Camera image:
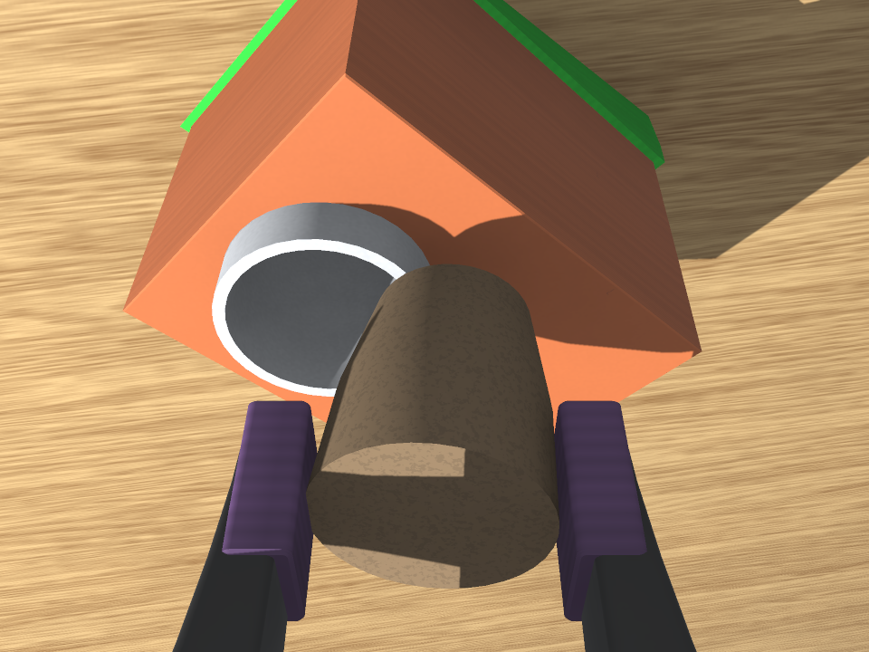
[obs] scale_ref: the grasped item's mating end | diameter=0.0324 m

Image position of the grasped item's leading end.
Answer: (453, 322)
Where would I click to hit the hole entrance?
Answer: (323, 324)
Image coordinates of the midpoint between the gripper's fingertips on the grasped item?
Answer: (434, 438)
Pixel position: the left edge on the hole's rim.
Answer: (225, 316)
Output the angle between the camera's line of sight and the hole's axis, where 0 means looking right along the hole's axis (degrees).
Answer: 45 degrees
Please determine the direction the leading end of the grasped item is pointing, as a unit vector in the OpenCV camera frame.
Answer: [0.10, -0.70, 0.71]
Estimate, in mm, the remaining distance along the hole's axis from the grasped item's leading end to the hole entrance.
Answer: 2.8 mm
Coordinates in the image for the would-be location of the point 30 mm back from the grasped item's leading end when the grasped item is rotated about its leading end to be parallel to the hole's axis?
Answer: (452, 473)
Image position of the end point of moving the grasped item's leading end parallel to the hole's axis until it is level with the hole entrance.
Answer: (453, 310)
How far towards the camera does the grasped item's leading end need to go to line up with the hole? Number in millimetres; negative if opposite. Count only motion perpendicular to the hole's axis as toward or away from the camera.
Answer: -5.6
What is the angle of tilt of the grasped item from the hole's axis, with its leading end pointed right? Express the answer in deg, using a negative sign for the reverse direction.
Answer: +4
